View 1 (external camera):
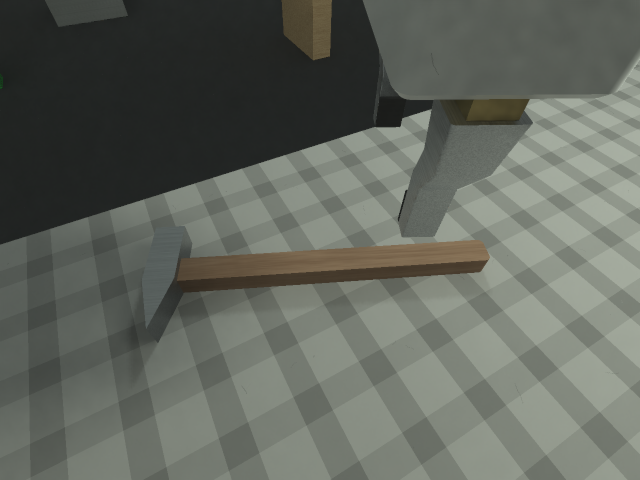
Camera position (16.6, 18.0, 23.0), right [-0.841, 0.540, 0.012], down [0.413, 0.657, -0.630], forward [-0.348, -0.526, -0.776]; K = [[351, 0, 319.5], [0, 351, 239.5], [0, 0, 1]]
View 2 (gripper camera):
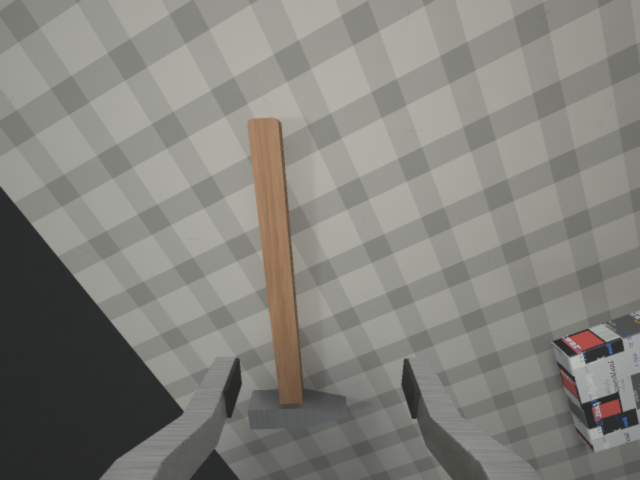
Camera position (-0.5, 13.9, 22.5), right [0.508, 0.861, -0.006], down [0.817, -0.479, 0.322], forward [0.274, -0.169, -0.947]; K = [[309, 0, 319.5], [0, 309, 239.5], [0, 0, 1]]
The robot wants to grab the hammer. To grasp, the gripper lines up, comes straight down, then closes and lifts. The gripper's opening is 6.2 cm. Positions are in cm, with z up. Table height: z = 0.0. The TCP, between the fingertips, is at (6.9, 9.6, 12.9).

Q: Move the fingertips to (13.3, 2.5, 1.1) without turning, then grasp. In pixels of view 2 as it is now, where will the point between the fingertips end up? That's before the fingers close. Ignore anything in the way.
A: (287, 357)

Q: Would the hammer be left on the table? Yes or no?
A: No

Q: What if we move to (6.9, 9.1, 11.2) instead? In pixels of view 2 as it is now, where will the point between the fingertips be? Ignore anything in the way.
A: (312, 347)

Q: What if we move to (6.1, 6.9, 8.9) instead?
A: (270, 324)

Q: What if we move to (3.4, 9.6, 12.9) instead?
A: (272, 302)

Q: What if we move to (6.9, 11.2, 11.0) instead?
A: (353, 323)

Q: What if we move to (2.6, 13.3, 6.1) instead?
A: (341, 194)

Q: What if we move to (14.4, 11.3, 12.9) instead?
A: (442, 473)

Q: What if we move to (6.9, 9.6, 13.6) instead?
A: (321, 385)
